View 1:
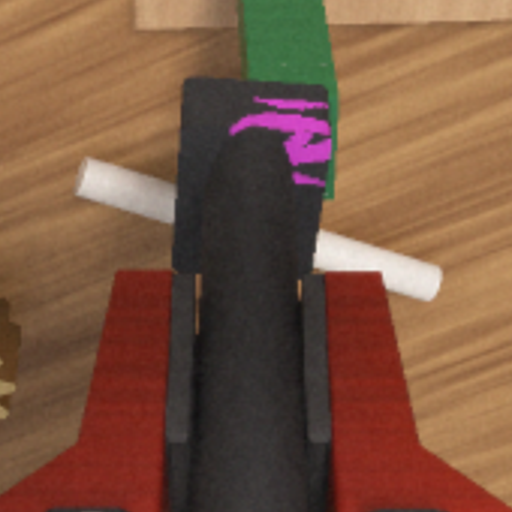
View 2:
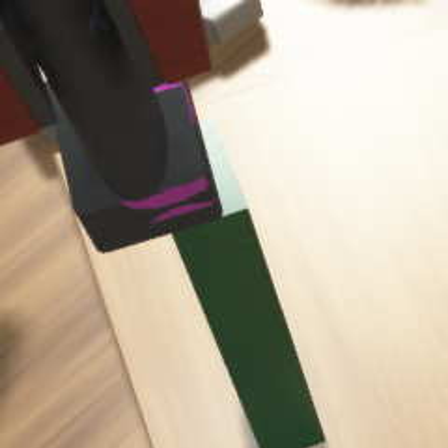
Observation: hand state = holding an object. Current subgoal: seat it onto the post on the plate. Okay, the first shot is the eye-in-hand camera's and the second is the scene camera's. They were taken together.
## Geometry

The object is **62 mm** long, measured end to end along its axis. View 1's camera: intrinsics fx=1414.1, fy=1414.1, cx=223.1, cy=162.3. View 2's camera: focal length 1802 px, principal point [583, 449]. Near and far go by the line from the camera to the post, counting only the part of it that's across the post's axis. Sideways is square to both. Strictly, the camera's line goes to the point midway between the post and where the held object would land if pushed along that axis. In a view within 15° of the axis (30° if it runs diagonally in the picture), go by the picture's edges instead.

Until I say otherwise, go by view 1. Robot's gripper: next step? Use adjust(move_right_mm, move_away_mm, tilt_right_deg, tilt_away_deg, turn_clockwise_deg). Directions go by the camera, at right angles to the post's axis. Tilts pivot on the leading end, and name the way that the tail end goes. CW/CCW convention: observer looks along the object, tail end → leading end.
adjust(5.0, 1.8, 3, 0, -5)
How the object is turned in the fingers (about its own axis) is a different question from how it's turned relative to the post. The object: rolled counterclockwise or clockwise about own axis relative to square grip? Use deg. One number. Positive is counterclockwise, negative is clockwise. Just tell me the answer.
-5
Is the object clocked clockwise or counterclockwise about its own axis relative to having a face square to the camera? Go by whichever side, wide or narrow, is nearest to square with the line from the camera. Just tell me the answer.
Clockwise
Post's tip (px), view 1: [293, 151]
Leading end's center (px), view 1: [248, 154]
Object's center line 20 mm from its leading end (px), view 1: [248, 279]
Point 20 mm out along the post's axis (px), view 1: [307, 272]
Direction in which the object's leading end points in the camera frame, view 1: [0.02, -0.63, 0.78]
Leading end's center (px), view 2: [144, 169]
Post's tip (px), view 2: [192, 174]
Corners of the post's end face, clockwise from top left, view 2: [137, 141], [213, 116], [248, 207], [171, 233]
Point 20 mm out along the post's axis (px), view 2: [153, 69]
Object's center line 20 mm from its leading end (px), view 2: [94, 67]
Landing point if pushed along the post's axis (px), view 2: [149, 179]
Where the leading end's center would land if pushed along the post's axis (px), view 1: [247, 142]
